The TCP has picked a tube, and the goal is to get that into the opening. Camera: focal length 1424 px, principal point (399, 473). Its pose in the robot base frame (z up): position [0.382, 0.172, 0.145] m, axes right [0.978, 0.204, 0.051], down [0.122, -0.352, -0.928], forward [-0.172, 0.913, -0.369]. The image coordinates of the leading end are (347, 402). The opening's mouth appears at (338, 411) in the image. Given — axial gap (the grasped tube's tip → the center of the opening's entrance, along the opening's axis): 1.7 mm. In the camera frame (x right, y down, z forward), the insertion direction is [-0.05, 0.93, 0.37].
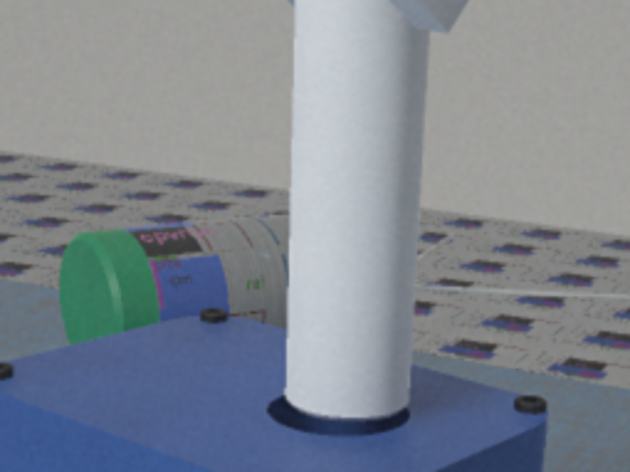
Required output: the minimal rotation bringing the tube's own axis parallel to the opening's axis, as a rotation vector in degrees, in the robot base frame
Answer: [0, 0, 0]
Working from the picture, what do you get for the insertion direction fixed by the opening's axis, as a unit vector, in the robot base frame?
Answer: [0.00, 0.00, -1.00]
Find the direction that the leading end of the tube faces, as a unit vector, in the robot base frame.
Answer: [0.00, 0.00, -1.00]
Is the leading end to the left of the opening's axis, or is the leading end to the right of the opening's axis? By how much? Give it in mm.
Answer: Right, 1.4 mm
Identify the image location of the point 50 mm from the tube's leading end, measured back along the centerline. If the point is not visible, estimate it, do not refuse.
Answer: (359, 97)
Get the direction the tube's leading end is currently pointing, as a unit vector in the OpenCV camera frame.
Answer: [-0.05, 0.93, 0.37]
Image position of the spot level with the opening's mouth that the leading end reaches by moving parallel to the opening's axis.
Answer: (346, 412)
